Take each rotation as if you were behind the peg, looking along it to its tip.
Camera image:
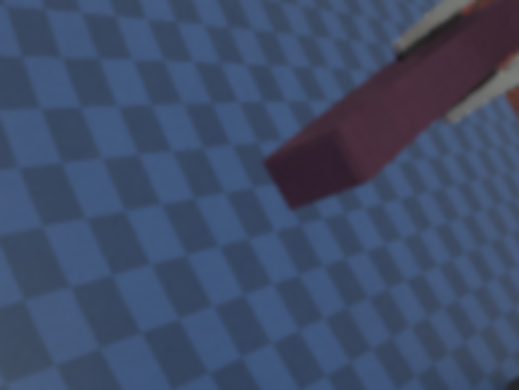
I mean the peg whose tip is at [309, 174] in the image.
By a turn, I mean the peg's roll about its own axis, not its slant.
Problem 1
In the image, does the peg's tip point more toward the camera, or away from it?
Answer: toward

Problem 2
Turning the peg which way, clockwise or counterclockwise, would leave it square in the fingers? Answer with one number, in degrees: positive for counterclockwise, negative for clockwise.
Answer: -9
